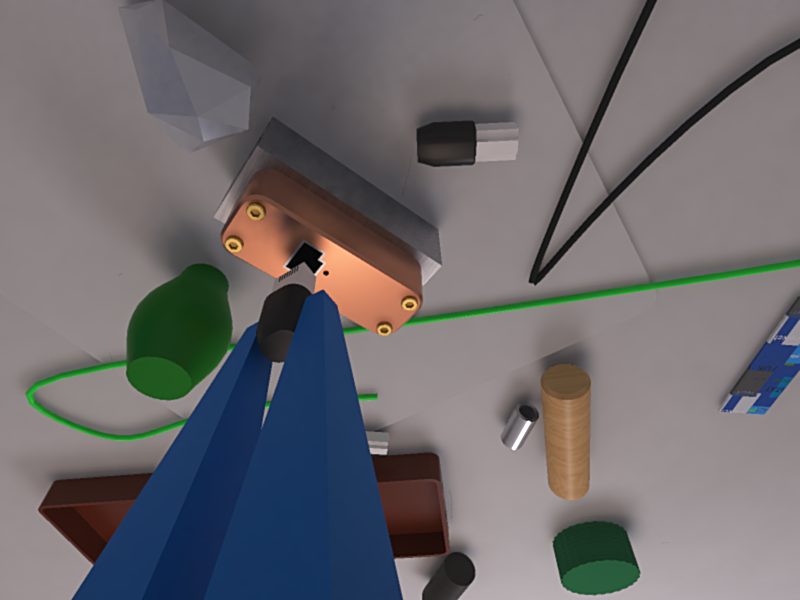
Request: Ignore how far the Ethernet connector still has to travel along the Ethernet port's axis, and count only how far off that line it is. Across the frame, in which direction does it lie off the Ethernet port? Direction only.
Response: left

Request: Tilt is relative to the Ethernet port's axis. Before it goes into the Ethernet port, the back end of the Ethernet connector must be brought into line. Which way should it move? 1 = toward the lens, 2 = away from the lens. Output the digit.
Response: 2

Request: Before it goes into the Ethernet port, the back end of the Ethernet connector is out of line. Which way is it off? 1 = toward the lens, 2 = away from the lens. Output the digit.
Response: 1

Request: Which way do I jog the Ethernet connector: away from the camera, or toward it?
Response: toward

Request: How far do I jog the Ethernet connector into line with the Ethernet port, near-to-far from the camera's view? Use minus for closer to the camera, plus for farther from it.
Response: -2.0 mm

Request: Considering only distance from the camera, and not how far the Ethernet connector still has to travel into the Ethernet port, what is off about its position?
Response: It is too far from the camera

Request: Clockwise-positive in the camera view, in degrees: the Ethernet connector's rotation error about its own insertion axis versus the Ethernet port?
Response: 22°

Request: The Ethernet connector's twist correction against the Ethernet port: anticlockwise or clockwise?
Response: The twist correction is anticlockwise.

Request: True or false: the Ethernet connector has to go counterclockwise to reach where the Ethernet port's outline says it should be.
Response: True.
